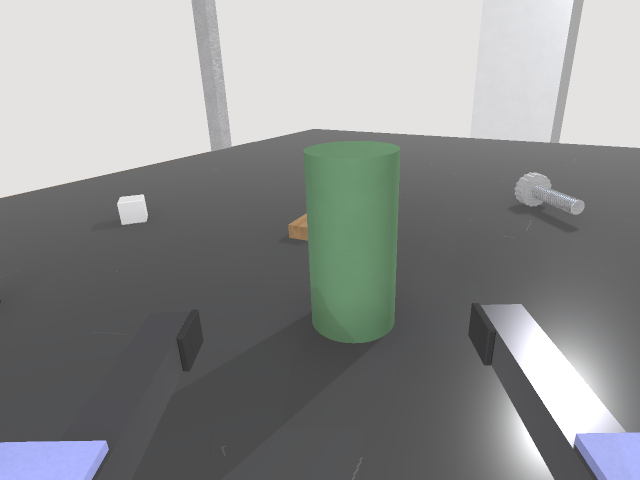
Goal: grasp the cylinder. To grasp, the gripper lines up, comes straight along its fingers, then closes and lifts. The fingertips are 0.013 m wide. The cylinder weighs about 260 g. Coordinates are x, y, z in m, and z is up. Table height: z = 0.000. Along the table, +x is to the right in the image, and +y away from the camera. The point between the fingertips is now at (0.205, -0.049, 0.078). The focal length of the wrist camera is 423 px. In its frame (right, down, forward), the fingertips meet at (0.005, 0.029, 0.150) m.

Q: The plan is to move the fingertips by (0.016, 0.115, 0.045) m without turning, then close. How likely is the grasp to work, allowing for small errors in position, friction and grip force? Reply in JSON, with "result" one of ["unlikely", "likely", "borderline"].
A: {"result": "borderline"}
